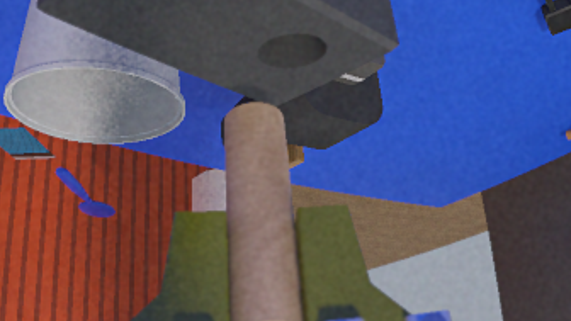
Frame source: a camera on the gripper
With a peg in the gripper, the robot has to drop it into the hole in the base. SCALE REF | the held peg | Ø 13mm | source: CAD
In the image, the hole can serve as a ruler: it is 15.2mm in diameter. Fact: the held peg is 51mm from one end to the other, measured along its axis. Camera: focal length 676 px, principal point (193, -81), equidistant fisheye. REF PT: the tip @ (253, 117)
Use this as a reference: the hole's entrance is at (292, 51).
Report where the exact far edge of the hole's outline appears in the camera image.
(292, 68)
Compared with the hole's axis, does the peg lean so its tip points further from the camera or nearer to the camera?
Further
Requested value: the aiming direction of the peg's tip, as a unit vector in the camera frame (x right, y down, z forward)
[0.01, -0.56, 0.83]
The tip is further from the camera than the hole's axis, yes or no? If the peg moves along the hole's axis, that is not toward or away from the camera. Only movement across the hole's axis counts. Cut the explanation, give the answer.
Yes
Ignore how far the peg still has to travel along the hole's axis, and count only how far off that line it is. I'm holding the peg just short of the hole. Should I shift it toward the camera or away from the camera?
I should shift it toward the camera.
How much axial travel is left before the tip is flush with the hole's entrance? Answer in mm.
11 mm
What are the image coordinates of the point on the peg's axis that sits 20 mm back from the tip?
(258, 194)
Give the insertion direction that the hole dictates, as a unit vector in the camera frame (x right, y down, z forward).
[-0.01, -0.76, 0.65]
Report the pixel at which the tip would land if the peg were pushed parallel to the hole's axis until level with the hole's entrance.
(250, 73)
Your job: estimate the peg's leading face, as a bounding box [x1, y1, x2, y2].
[229, 102, 277, 132]
